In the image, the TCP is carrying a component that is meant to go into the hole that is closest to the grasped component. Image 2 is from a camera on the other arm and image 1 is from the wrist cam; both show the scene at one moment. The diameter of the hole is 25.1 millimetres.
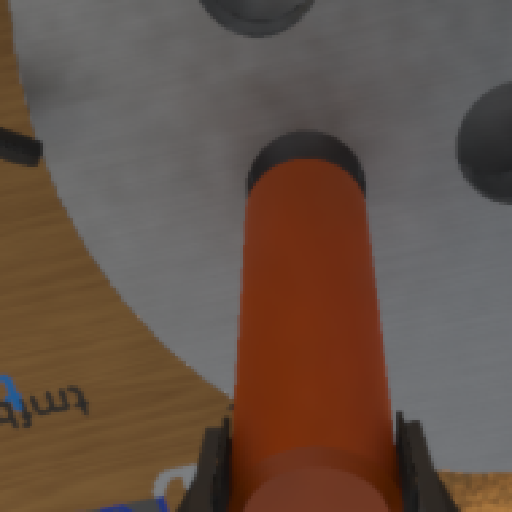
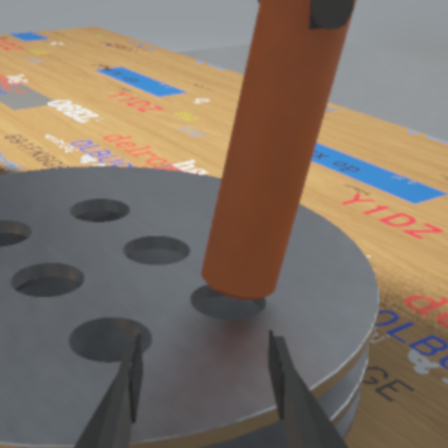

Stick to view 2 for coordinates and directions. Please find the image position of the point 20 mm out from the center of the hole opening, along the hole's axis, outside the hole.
[231, 244]
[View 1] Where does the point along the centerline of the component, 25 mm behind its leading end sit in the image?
[307, 271]
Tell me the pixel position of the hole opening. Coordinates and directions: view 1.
[306, 191]
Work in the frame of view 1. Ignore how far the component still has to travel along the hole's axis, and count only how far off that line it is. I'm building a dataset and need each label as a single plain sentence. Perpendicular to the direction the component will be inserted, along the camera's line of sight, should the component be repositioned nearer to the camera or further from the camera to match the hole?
It should be repositioned nearer to the camera.
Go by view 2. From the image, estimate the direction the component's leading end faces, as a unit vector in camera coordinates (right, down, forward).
[-0.18, 0.85, 0.50]
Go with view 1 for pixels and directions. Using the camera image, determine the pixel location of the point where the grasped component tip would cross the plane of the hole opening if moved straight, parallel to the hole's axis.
[305, 204]
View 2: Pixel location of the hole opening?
[228, 300]
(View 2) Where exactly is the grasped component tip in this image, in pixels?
[236, 285]
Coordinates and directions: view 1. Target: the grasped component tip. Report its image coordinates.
[305, 211]
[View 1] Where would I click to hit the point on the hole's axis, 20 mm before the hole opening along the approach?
[307, 219]
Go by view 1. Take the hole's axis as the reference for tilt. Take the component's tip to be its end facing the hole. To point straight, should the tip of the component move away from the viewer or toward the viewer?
away
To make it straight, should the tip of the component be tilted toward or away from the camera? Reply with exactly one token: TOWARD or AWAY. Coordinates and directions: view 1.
AWAY
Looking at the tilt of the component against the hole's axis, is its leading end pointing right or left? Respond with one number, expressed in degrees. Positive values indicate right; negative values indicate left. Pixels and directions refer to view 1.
-0.1
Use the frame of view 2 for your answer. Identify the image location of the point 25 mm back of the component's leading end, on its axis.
[255, 212]
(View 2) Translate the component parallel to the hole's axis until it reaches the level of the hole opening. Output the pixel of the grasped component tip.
[235, 298]
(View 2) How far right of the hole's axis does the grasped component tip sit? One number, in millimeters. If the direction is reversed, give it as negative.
2.5
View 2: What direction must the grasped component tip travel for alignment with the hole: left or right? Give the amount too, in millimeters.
2.5 mm left
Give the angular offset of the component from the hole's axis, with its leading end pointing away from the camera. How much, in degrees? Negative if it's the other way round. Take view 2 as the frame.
-5.0
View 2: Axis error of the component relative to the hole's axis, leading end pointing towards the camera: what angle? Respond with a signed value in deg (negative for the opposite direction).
5.0
